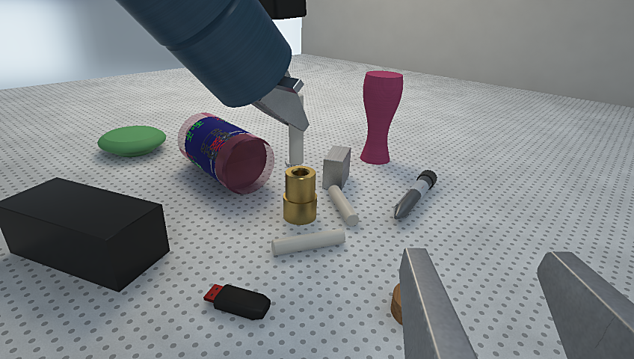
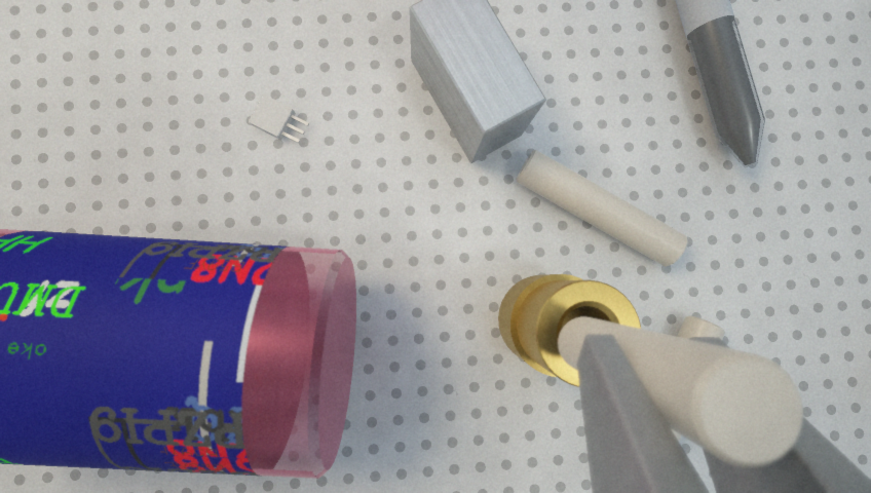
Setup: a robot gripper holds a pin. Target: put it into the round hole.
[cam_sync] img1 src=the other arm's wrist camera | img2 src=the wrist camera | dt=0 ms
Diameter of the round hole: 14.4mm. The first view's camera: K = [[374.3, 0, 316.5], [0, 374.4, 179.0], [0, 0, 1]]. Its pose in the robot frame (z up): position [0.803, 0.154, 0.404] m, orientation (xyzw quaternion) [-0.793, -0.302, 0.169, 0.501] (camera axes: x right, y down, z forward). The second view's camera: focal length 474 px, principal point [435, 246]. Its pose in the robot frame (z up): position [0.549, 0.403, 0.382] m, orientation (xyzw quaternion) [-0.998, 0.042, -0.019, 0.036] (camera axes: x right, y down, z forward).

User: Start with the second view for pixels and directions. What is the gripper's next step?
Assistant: Shift the pin 2.7 mm up in the image and 3.6 mm away from the camera. Then slide it straight in.
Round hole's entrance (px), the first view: [300, 171]
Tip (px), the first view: [296, 162]
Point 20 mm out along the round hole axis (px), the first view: [300, 151]
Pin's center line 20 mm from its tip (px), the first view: [296, 142]
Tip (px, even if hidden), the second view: [583, 343]
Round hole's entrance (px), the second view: [589, 333]
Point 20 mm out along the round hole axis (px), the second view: [621, 343]
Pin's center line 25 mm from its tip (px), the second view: [623, 359]
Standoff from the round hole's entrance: 7.9 mm
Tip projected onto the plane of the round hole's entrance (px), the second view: [573, 339]
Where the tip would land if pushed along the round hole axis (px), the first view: [296, 170]
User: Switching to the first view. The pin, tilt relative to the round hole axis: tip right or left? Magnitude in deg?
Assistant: 1 degree right
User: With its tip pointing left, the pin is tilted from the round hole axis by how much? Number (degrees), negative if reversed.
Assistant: -1
